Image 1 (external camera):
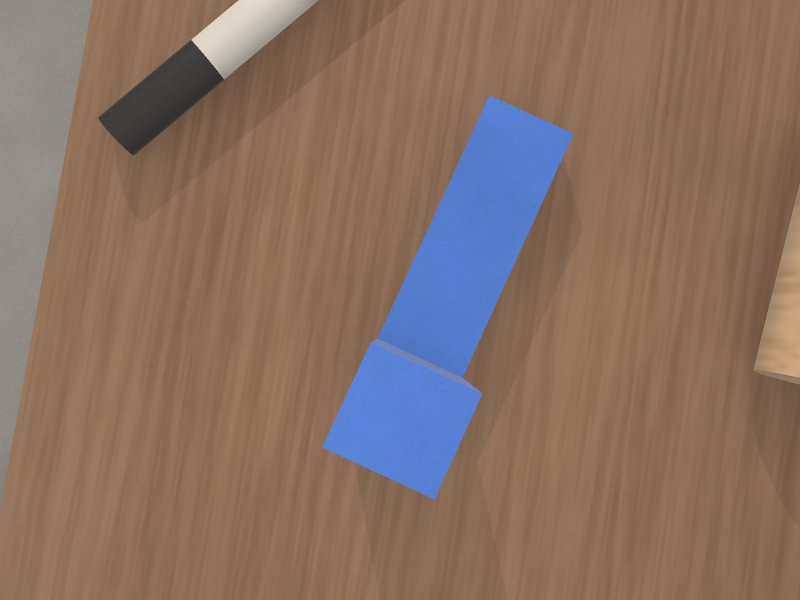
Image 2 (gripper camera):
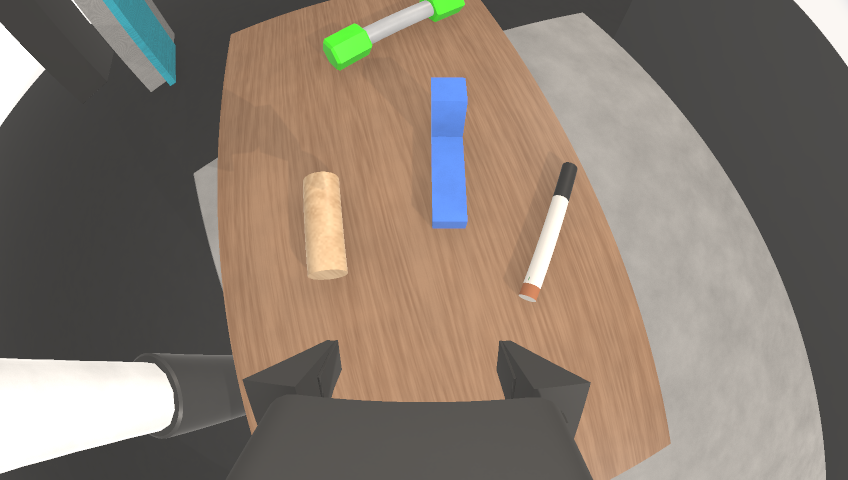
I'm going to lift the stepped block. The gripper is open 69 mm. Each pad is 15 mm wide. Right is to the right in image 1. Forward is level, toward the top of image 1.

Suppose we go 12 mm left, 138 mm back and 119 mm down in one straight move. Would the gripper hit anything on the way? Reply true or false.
true
